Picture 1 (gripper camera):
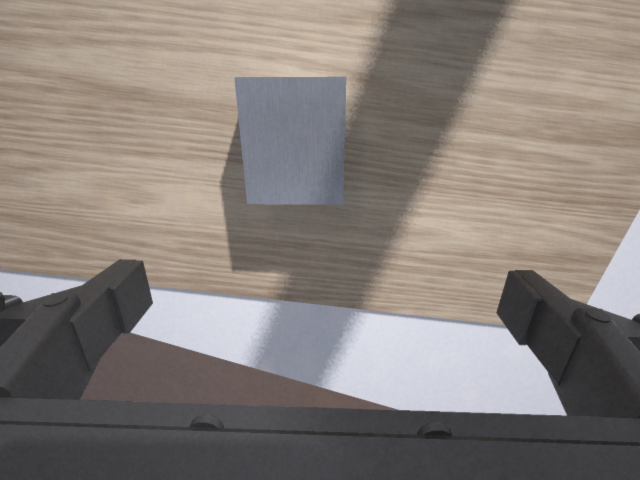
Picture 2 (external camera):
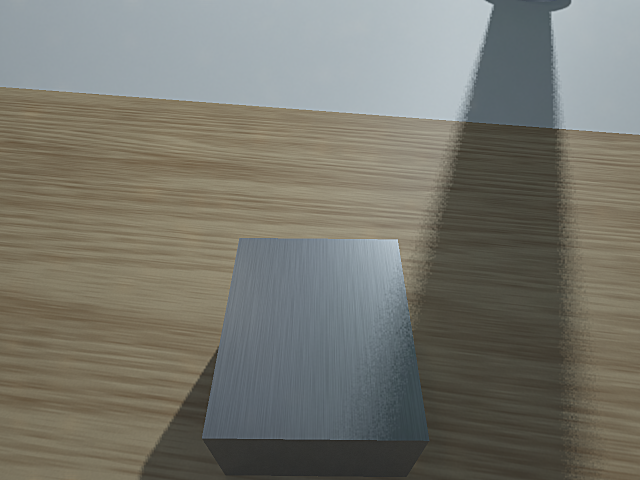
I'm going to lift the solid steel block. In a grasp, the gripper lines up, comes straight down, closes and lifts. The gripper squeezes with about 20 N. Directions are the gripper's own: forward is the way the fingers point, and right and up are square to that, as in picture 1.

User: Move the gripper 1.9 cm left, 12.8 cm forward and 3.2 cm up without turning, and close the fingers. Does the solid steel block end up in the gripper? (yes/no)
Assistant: yes
